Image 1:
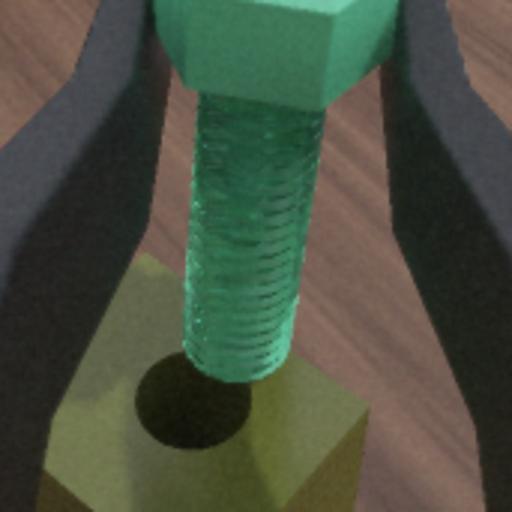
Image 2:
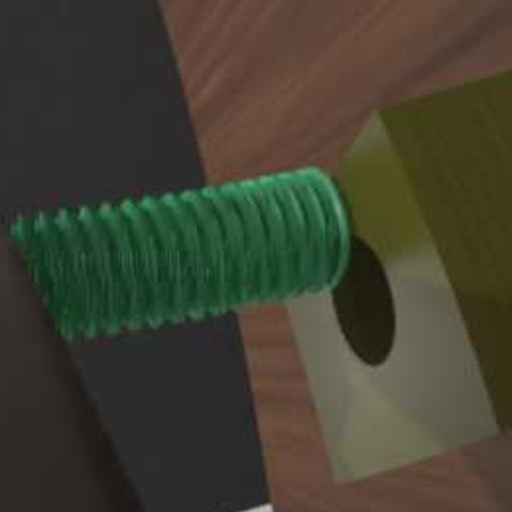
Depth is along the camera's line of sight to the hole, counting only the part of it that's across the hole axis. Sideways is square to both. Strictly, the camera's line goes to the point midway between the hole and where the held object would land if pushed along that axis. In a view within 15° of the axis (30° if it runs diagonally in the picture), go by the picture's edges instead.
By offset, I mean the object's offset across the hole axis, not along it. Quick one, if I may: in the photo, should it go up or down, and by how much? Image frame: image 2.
Down, 10.0 mm
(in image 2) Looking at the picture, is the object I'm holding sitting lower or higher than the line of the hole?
higher
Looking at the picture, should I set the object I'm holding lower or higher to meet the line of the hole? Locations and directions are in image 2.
lower
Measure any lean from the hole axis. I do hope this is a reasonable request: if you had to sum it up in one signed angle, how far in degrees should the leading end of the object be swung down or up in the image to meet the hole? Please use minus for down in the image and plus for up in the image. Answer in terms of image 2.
+3°
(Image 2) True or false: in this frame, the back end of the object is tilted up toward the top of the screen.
True
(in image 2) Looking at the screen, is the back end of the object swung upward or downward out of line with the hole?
upward
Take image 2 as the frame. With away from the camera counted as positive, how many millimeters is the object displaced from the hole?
4.1 mm
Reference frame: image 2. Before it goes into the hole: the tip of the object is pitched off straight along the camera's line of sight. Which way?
Away from the lens
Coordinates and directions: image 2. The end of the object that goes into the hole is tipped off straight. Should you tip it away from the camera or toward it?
toward
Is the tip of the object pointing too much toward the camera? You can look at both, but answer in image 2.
No
